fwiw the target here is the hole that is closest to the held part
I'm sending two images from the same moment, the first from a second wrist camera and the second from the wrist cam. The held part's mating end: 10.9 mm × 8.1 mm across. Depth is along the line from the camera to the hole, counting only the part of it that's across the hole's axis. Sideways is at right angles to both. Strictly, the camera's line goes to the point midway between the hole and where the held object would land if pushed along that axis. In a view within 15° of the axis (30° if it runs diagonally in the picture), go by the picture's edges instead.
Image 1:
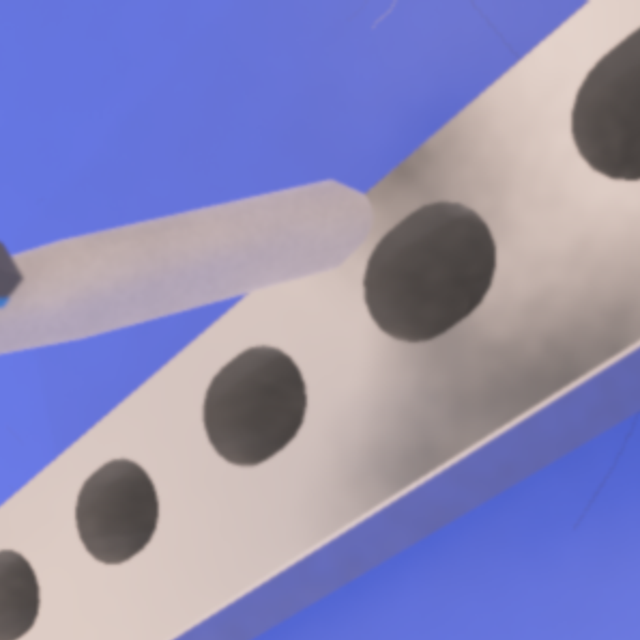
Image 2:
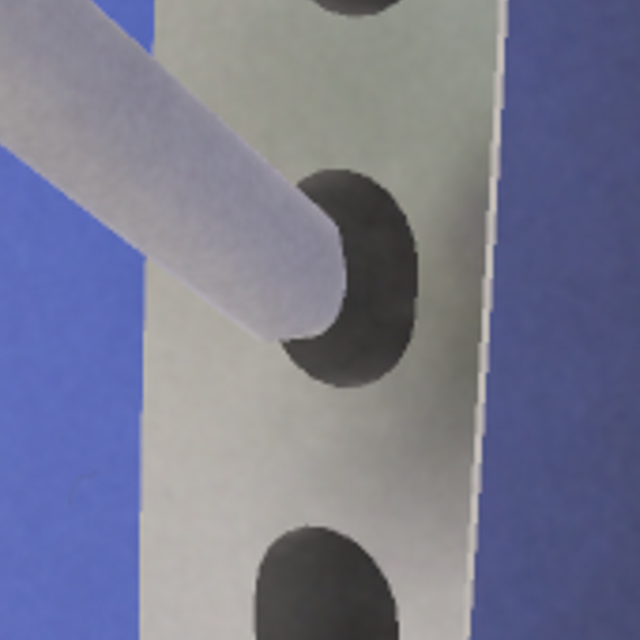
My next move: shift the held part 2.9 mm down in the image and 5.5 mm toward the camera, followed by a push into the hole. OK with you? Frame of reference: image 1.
No. Tilt the held part's rear end 27 deg up in the image and 18 deg toward the camera, pivoting on its leading end. Twist it 7 deg clockwise, as seen from its rear end. Then make that move, and push it straight in.
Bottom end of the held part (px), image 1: (357, 218)
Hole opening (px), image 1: (426, 273)
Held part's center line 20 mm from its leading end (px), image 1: (212, 255)
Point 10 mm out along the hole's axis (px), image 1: (391, 259)
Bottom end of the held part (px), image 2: (316, 298)
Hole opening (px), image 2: (339, 279)
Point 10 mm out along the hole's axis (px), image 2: (264, 293)
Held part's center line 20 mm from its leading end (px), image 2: (164, 172)
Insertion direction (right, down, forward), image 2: [0.58, -0.05, 0.82]
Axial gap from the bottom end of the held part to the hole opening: 11.4 mm
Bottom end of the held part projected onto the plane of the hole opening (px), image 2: (400, 281)
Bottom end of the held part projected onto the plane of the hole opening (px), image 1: (400, 236)
